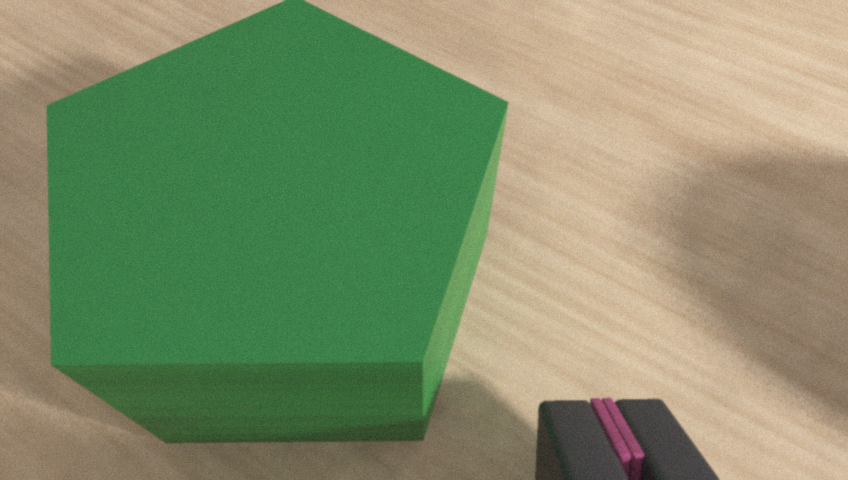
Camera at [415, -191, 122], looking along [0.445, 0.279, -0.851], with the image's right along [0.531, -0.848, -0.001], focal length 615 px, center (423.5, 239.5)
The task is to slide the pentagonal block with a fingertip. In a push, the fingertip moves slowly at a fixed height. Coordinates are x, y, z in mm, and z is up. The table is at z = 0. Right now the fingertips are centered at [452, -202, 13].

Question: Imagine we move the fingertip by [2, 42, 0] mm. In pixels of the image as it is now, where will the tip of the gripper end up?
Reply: [398, 319]

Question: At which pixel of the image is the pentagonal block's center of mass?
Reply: [292, 233]

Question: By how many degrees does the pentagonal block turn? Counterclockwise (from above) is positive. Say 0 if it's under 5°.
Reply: 0

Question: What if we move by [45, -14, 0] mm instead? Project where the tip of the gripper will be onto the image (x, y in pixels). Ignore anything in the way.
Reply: [754, 286]

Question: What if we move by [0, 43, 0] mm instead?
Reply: [388, 323]

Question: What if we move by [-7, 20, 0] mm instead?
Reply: [476, 416]

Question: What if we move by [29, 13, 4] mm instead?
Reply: [598, 273]
